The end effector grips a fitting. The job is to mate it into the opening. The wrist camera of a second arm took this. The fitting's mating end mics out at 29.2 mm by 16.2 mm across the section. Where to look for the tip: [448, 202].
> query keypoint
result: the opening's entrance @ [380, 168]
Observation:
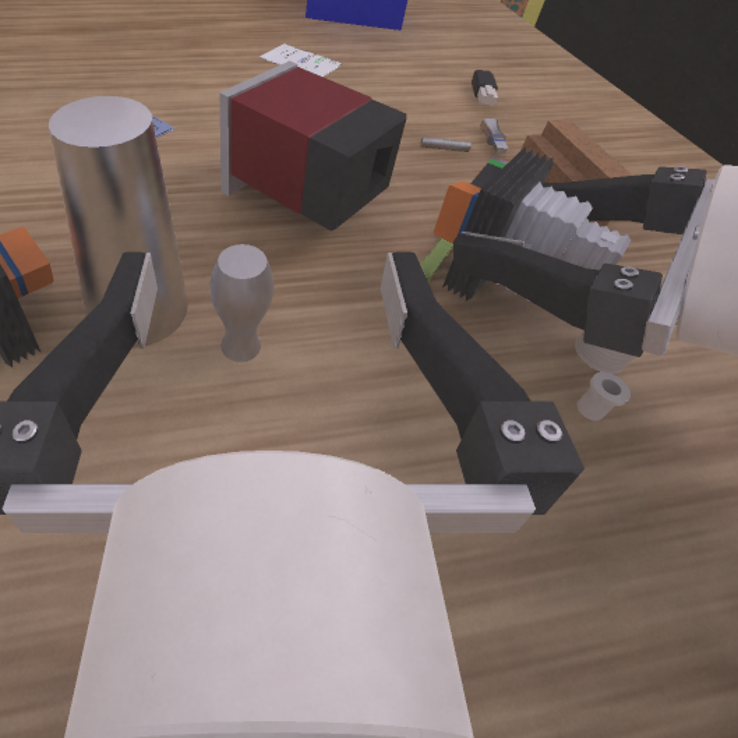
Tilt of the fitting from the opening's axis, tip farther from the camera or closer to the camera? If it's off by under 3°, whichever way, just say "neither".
neither
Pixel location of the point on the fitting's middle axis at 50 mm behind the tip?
[551, 250]
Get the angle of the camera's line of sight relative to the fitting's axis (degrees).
76°
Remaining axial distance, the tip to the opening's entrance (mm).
38.6 mm
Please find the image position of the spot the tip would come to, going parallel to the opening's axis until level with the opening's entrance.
[381, 169]
